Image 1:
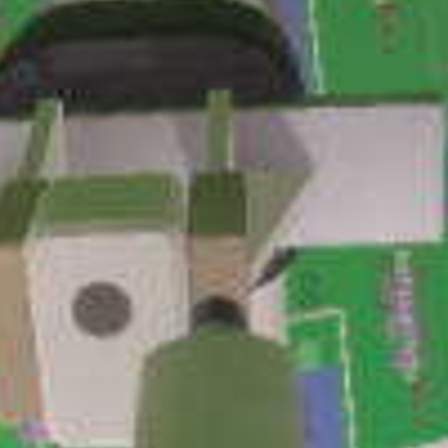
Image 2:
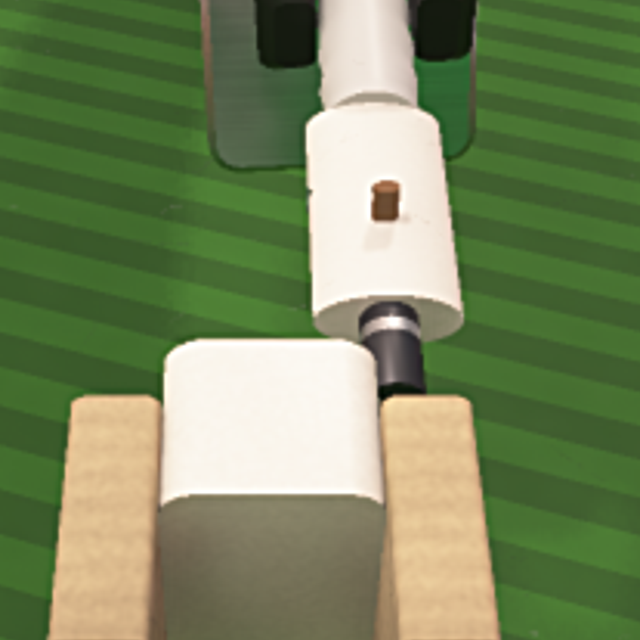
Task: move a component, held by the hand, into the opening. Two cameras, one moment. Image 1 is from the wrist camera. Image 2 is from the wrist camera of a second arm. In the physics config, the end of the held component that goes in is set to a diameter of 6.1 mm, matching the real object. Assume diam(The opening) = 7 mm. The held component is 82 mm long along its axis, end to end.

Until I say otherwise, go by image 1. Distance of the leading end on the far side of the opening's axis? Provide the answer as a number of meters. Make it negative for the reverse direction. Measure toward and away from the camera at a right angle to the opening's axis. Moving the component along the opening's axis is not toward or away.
-0.0042
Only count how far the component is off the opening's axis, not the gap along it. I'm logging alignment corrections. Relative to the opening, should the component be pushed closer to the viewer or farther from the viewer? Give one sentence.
It should be pushed farther from the viewer.
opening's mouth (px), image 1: (102,310)
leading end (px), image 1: (218,321)
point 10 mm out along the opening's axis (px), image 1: (94,352)
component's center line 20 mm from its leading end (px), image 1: (218,420)
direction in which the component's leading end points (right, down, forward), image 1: [-0.04, -0.41, 0.91]
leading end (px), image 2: (395,401)
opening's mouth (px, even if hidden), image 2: (261,461)
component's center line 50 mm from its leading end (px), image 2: (366,63)
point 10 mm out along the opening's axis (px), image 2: (260,374)
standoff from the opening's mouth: 0.0086 m
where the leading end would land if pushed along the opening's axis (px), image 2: (401,476)
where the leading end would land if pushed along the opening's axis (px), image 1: (217,286)
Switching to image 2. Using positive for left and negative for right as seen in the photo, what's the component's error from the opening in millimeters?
-12.7 mm
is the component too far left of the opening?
no
